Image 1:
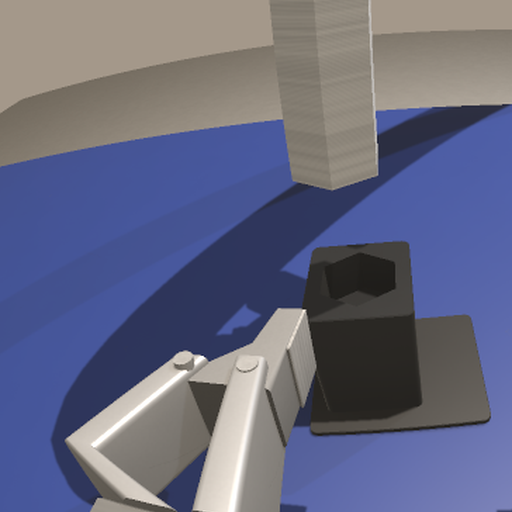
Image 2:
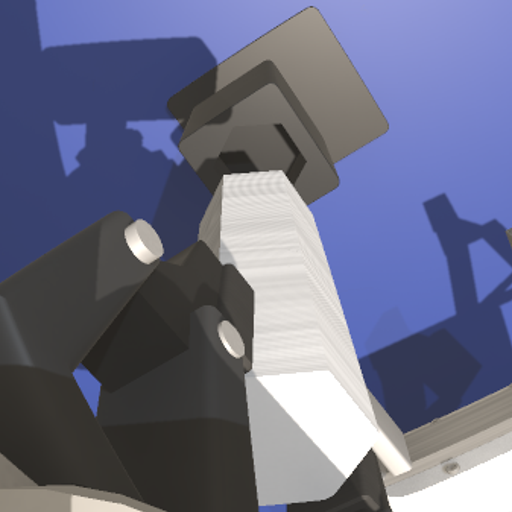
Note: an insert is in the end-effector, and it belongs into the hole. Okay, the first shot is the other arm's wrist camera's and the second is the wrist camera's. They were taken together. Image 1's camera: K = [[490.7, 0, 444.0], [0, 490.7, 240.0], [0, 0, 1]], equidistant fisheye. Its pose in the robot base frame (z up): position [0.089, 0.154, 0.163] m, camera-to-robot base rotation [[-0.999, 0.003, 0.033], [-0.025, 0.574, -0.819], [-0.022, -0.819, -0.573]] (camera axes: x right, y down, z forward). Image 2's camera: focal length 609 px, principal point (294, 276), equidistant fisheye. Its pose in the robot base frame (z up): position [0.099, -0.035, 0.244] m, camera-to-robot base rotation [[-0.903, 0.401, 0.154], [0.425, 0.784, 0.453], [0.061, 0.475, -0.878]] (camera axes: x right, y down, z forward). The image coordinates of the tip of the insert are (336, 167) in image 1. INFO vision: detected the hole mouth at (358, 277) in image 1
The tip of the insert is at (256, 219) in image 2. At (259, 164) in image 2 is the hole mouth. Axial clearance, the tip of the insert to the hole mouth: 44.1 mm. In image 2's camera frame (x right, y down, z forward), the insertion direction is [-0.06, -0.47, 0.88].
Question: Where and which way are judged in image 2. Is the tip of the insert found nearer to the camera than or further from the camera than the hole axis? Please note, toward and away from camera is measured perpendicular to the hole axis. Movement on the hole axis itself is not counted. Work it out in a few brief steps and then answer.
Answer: Image 2: leading end at (256, 219), hole at (259, 164)
Image 1: leading end at (336, 167), hole at (358, 277)
Let g be the gap along the axis, d the offset away from image 2's camera, and s the offset to the right in image 2
s ≈ -1.3 mm
In image 2 it looks 14.3 mm out along the axis: 0.31 g + 0.95 d + 0.01 s = 14.3
In image 1 it looks 34.7 mm out along the axis: 0.78 g - 0.47 d - 0.41 s = 34.7
Solving: g = 44.2 mm, d = 0.6 mm
Final answer: Further

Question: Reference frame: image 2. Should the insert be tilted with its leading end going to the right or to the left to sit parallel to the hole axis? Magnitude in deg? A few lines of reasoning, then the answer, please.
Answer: Leading end at (256, 219)
50 mm back along its center line: (265, 321)
If it were straight, that would be at (257, 323)
The difference has a component of 8.1 px to the right
At about 5.32 px/mm, that's 8.1 / 5.32 = 1.5 mm
Its rear end leans asin(1.5 / 50) = 2° that way, so its leading end points to the left
Final answer: Right, 2°
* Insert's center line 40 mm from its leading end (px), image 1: (324, 39)
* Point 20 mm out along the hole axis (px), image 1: (350, 231)
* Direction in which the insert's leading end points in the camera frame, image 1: [-0.01, 0.82, 0.58]
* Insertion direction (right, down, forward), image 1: [0.02, 0.82, 0.57]
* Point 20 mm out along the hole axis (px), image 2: (260, 184)
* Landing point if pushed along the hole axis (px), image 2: (255, 166)
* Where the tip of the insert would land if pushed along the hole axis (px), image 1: (353, 277)
